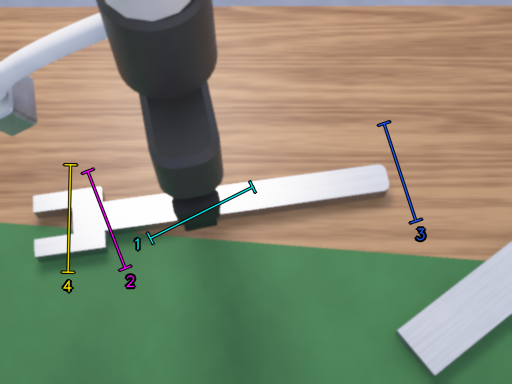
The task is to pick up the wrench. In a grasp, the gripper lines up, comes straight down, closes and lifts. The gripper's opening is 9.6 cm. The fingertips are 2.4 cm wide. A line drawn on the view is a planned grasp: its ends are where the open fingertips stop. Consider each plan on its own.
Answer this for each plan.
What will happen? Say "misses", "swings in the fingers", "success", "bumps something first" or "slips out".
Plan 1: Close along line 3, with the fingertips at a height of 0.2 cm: misses
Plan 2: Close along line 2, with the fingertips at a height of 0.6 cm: swings in the fingers
